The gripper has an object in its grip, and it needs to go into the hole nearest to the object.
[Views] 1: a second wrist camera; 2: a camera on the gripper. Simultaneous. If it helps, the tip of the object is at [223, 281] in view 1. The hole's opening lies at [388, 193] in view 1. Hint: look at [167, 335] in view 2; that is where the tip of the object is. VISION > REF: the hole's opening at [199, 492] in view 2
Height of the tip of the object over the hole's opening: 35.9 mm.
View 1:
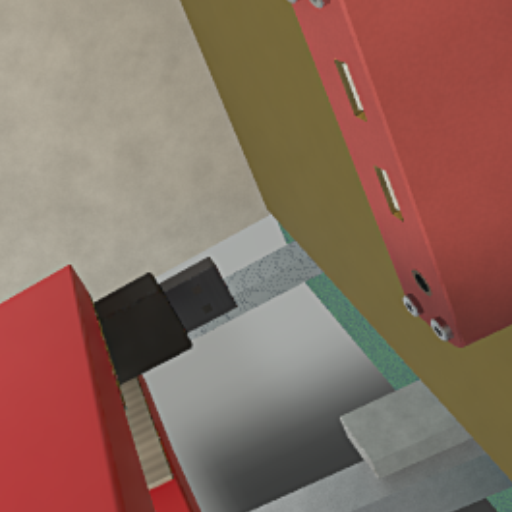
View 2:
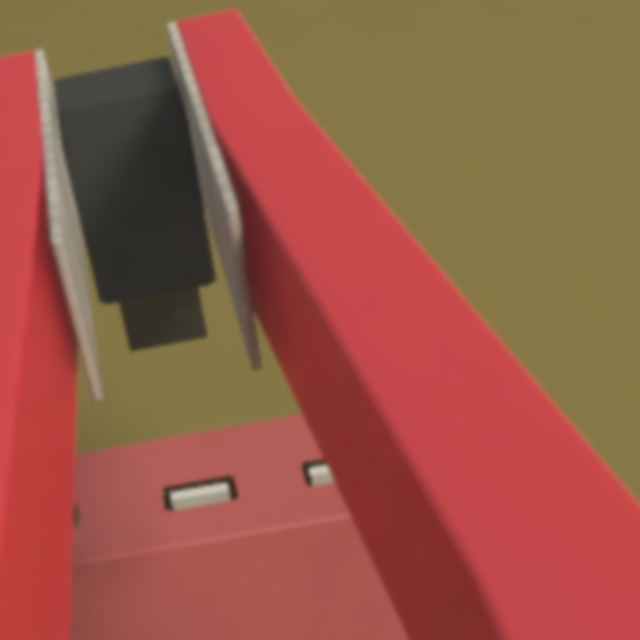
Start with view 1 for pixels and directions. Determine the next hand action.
It's lined up and straight, so push it straight in.

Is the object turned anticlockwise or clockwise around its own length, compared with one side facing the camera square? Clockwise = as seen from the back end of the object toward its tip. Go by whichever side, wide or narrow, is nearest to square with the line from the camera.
Clockwise

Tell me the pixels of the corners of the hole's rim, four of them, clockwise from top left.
[372, 164], [386, 171], [404, 222], [391, 214]

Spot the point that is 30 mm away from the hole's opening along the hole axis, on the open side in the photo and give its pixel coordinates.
[249, 267]

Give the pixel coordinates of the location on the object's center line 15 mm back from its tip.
[160, 315]

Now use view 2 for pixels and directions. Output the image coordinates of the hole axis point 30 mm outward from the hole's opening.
[172, 363]

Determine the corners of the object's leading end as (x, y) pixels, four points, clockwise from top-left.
[126, 332], [203, 317], [208, 338], [130, 353]

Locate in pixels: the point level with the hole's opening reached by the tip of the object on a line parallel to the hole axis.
[199, 492]

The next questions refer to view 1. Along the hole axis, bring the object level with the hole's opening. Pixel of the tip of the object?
[388, 193]
